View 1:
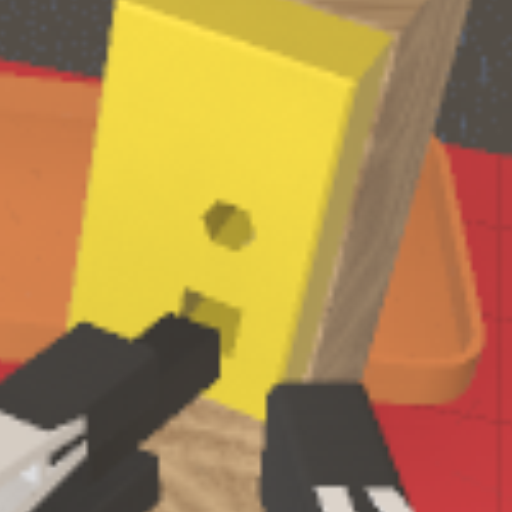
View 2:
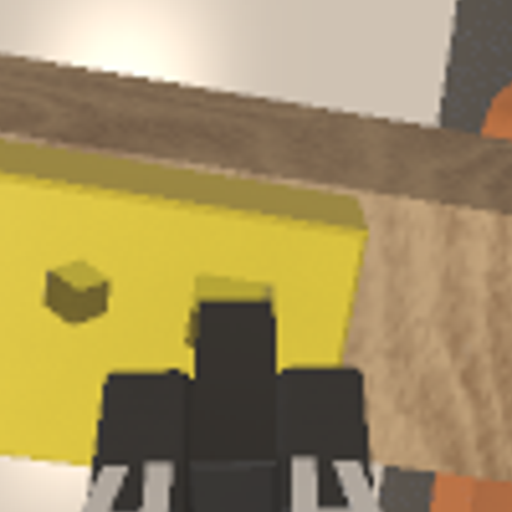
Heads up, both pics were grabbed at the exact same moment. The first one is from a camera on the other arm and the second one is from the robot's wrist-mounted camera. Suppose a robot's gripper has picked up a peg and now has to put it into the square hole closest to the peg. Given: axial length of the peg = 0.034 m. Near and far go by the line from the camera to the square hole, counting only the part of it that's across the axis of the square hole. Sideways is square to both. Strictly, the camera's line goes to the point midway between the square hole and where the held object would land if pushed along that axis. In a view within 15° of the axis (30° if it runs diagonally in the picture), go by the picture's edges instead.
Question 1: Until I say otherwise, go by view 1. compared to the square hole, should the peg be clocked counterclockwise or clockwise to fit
clockwise
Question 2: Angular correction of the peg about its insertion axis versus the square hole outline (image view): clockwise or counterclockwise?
clockwise
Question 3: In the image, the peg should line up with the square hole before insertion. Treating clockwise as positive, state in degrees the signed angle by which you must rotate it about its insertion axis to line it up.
+11°
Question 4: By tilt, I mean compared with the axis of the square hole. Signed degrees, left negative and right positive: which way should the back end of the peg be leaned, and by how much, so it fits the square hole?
+10°
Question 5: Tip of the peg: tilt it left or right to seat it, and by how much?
Left by 10°
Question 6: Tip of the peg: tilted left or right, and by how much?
Right by 10°
